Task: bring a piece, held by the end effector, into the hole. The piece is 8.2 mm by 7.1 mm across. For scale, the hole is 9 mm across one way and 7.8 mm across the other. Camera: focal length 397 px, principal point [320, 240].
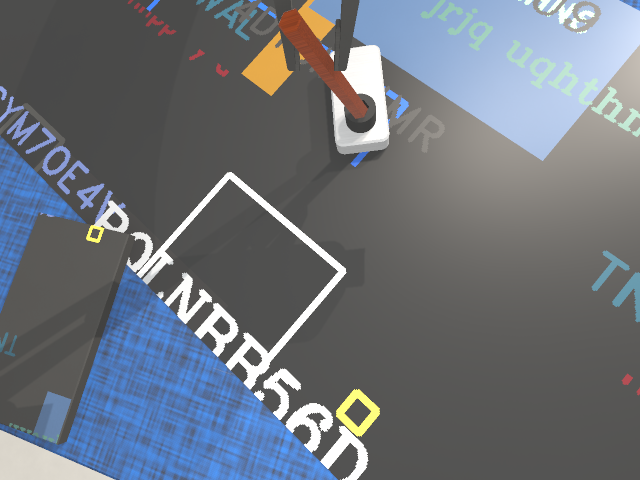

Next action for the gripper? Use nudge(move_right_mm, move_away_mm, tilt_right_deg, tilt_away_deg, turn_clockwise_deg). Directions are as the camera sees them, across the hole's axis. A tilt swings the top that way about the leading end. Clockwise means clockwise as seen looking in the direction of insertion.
nudge(0.2, 3.0, 14, 6, -3)

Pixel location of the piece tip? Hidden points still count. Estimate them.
[359, 111]

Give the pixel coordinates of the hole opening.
[359, 108]

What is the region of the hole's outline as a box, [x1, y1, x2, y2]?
[350, 100, 368, 115]

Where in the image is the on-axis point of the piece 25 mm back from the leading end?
[342, 88]

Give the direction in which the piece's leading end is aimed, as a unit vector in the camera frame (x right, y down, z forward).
[0.38, 0.07, 0.92]

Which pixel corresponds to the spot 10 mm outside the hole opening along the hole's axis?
[358, 96]

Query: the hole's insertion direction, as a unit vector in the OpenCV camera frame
[0.15, 0.20, 0.97]

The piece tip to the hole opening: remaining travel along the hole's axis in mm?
2.5 mm

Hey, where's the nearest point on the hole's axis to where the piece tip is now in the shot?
[359, 105]

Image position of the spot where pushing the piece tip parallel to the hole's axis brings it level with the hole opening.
[359, 113]

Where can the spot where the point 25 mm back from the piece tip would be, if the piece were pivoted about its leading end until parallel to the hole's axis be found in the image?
[356, 79]
